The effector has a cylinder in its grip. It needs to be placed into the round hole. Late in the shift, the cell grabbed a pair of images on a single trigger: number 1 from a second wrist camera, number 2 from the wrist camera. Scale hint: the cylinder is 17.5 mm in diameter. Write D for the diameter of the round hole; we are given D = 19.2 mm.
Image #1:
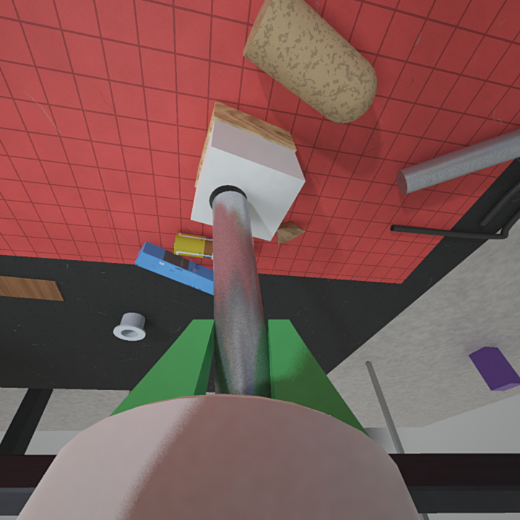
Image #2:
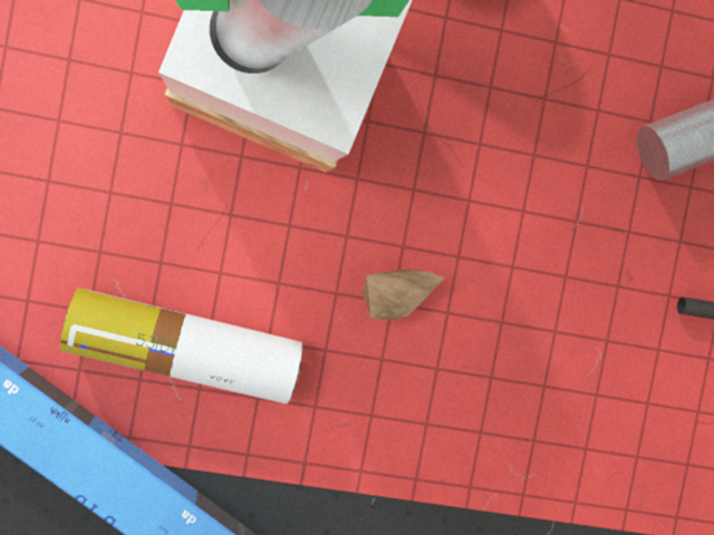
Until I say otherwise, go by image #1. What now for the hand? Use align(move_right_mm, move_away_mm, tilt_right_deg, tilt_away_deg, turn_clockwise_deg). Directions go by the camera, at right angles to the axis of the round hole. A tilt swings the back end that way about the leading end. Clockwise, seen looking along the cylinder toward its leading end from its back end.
align(-0.8, 0.1, -4, -6, 0)

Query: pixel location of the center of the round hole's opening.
[228, 202]

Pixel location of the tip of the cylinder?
[230, 205]

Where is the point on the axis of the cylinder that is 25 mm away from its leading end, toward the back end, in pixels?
[233, 243]

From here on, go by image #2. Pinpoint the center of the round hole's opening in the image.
[252, 30]

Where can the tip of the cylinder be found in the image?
[256, 28]

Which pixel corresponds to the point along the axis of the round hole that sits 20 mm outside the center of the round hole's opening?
[253, 10]

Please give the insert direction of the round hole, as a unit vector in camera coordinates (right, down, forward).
[-0.14, -0.06, 0.99]

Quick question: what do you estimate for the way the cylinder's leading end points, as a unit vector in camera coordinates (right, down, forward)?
[-0.19, -0.17, 0.97]

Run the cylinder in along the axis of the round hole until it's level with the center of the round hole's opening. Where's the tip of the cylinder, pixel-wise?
[255, 31]

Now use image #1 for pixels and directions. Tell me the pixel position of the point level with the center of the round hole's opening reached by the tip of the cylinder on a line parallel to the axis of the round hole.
[230, 202]
